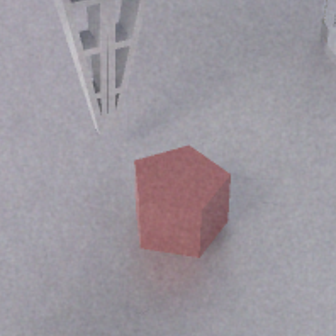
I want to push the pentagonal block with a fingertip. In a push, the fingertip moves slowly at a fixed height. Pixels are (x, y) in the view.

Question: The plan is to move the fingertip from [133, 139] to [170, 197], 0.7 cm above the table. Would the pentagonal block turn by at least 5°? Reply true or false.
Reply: false

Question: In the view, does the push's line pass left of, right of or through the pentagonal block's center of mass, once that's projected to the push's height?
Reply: Through it

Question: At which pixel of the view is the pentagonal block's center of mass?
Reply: [178, 201]
